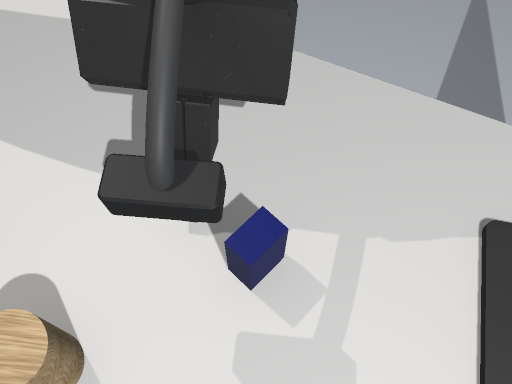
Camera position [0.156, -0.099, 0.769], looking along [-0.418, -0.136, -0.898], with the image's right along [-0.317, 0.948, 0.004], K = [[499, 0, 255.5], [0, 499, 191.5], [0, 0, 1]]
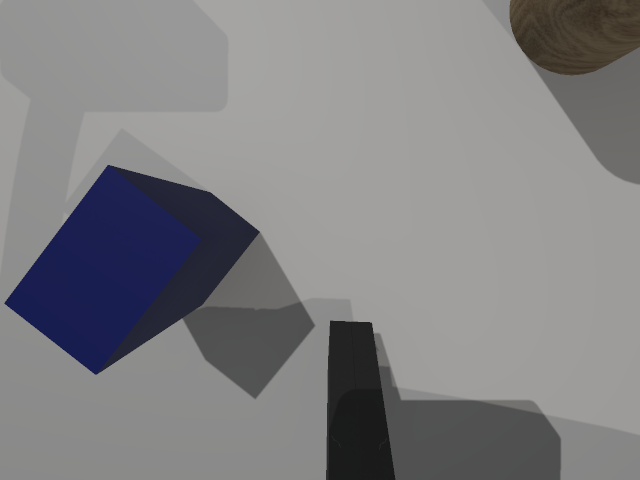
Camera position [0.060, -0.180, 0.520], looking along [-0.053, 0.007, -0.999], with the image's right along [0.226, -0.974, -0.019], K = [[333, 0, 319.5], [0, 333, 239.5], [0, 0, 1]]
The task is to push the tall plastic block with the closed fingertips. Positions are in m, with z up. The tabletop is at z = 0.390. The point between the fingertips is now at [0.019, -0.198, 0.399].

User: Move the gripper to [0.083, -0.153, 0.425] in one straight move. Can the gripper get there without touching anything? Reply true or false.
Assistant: false

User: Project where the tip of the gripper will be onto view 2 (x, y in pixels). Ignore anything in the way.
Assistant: [252, 123]
